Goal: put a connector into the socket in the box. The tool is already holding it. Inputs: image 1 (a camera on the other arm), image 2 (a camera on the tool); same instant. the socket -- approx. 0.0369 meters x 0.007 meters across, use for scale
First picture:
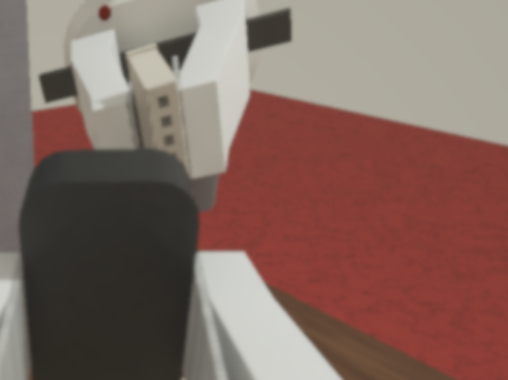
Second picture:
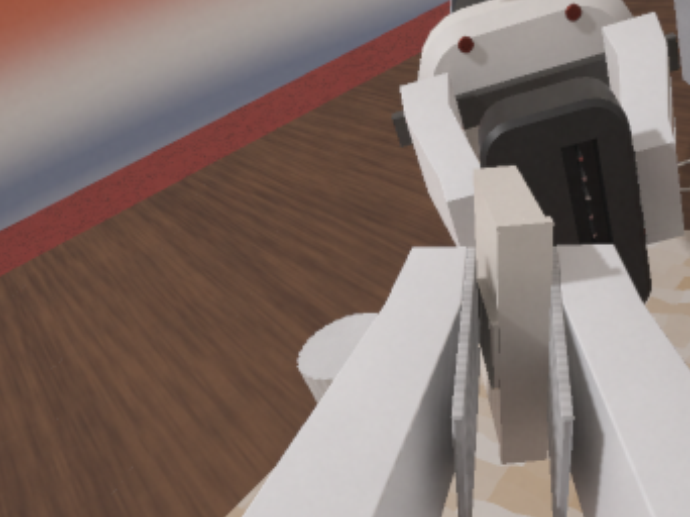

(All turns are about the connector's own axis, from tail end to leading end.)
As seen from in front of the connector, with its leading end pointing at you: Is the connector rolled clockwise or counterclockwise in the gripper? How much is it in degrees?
0 deg
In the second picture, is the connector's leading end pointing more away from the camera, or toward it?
Away
